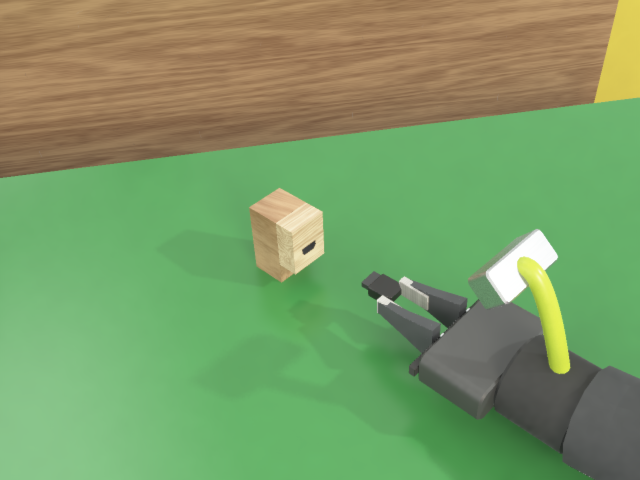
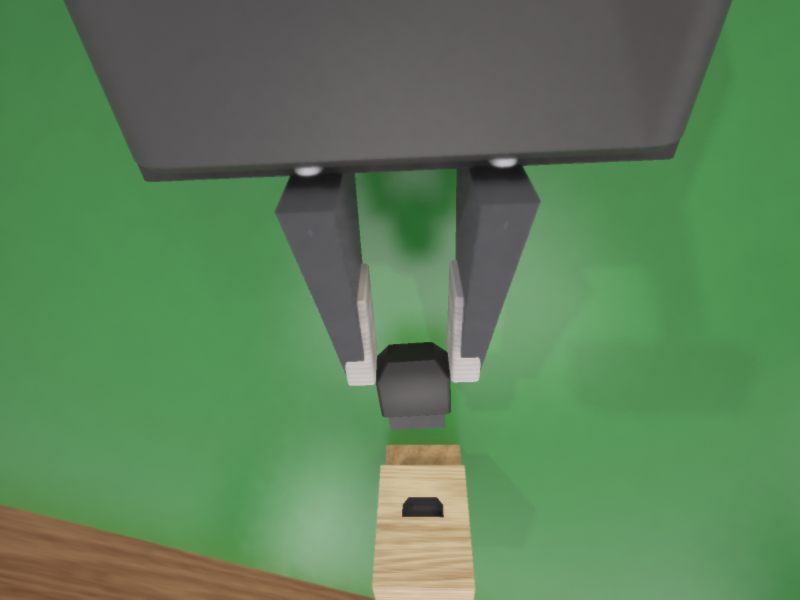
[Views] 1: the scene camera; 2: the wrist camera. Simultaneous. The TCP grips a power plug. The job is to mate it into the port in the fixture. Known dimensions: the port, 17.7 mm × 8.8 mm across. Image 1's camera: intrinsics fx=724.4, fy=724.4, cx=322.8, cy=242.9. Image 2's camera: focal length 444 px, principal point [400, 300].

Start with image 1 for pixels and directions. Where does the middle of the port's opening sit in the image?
[309, 248]
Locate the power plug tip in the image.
[367, 279]
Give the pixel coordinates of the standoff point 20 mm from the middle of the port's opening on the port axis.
[325, 257]
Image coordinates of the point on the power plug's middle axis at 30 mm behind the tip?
[395, 295]
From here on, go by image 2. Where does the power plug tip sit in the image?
[417, 418]
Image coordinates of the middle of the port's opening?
[422, 506]
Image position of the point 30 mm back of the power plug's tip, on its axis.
[411, 354]
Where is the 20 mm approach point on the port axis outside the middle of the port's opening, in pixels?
[421, 483]
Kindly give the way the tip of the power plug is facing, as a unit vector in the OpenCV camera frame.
[0.09, 0.76, 0.64]
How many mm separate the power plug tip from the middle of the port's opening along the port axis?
69.8 mm
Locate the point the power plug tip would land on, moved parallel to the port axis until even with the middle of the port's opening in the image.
[422, 515]
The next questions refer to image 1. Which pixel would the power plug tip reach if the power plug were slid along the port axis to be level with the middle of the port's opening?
[308, 245]
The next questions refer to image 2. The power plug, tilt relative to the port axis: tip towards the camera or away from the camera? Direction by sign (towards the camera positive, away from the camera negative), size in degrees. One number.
0
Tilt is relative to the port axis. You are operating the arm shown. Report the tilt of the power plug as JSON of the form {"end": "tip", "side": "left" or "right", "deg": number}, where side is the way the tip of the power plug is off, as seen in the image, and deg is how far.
{"end": "tip", "side": "right", "deg": 2}
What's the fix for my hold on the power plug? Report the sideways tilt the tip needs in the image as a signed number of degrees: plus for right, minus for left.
-2°
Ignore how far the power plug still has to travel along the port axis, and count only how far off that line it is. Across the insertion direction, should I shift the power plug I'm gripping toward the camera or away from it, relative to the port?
I should shift it away from the camera.
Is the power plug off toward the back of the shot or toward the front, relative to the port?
Toward the front
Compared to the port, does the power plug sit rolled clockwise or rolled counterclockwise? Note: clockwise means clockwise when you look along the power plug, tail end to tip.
Counterclockwise
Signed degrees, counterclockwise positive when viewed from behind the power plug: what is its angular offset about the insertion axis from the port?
+2
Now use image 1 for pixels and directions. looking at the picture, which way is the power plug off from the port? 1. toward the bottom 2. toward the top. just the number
2
